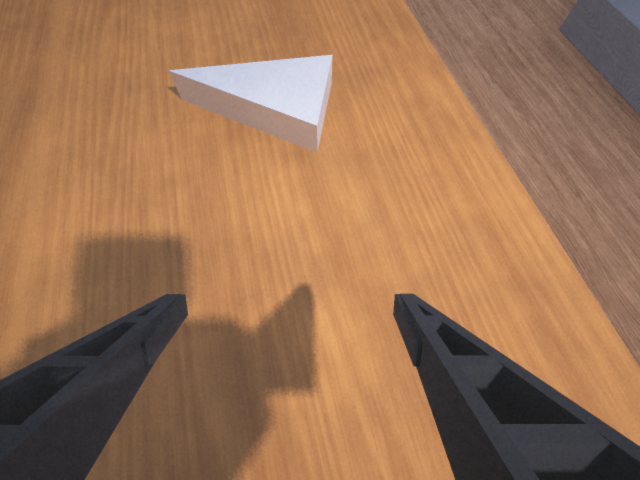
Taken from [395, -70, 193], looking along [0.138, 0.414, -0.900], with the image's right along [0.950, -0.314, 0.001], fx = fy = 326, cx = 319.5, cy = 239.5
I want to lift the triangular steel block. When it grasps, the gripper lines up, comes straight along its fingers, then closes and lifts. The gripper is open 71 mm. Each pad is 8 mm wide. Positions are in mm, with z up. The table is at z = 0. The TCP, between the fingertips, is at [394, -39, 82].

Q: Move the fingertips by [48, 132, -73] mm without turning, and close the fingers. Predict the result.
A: It slips out as the fingers close.

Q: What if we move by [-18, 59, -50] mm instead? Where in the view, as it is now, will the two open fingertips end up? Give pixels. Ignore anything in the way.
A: [171, 237] and [301, 237]

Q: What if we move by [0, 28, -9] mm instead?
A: [185, 245] and [360, 245]
